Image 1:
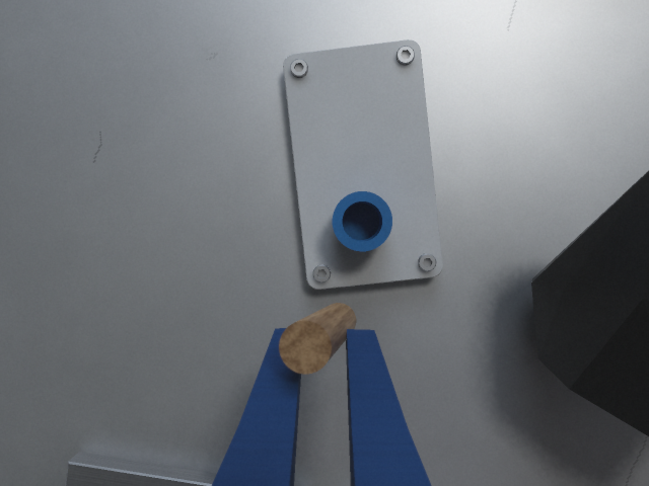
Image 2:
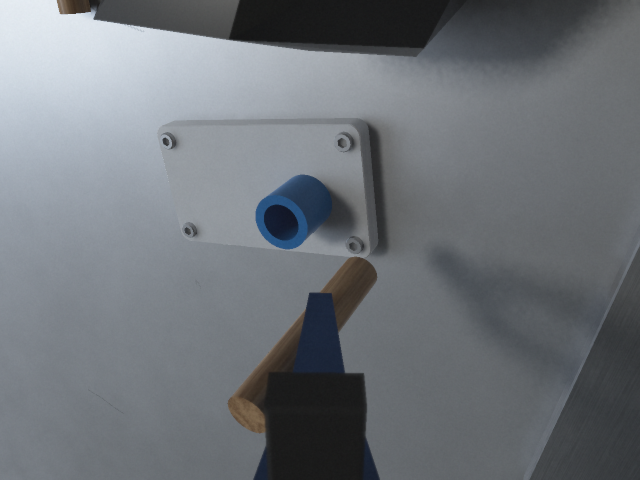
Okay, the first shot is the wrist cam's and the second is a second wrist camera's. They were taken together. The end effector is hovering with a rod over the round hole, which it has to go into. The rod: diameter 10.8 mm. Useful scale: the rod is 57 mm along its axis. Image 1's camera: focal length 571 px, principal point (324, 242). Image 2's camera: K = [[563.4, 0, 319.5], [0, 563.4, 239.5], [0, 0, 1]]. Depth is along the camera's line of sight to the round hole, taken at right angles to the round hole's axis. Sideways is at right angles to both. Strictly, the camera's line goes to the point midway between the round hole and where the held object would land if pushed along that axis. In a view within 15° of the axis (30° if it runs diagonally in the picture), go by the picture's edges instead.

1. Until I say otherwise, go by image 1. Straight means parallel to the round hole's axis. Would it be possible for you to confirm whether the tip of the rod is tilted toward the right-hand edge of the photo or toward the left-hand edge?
It is tilted toward the right-hand edge.

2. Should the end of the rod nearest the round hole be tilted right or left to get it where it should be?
left

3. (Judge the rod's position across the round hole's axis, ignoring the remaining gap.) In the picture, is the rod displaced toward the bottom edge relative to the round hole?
Yes

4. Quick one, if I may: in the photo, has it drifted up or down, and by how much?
Down, 29.9 mm

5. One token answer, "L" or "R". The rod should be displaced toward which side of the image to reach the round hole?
R

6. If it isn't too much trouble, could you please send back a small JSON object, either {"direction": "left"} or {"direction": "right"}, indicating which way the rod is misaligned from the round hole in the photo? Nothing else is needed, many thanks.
{"direction": "left"}

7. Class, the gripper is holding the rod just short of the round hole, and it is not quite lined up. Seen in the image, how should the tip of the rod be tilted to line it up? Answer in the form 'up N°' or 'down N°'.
up 4°

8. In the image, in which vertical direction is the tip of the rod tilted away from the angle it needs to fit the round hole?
Down

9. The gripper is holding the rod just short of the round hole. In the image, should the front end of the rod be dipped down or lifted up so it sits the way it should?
up
